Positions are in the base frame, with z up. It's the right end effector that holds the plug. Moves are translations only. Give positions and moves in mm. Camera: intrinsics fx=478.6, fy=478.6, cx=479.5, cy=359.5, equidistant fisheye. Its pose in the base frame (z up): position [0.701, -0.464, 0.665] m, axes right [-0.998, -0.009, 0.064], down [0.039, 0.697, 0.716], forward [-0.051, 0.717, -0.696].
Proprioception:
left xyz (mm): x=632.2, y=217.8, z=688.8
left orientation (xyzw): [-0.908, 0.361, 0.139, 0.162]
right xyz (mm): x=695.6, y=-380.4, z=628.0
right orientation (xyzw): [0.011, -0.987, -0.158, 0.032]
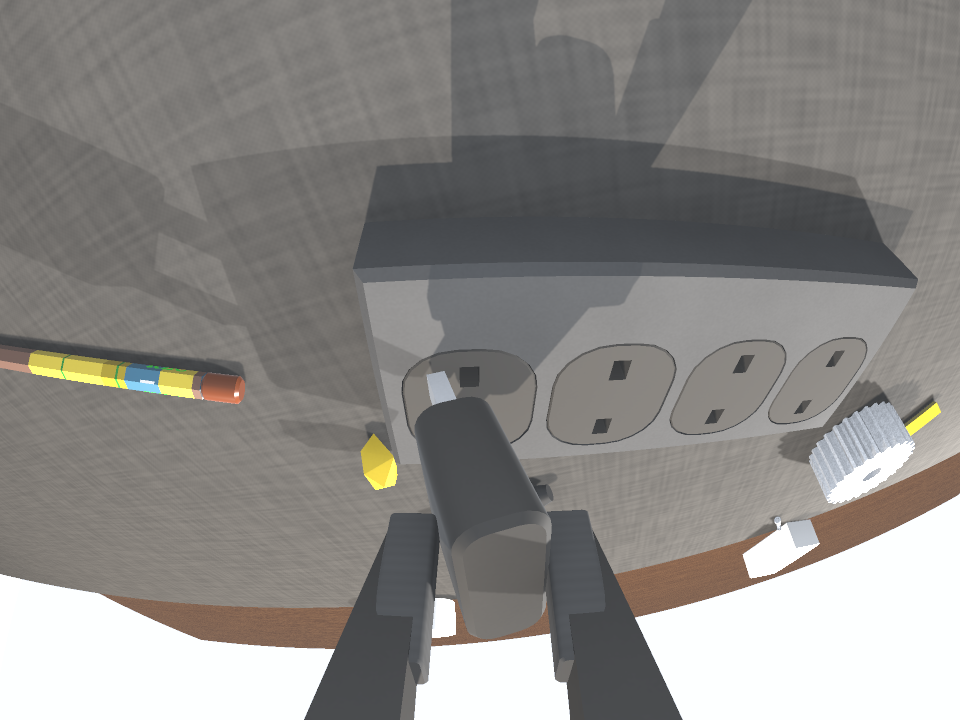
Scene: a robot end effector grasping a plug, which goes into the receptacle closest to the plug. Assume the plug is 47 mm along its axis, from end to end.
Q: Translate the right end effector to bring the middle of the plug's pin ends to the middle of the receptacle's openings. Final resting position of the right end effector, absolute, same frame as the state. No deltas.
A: x=688.9, y=-379.3, z=623.2

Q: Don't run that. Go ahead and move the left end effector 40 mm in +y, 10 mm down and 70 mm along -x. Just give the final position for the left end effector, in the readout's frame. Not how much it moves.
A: x=562.2, y=257.8, z=678.8
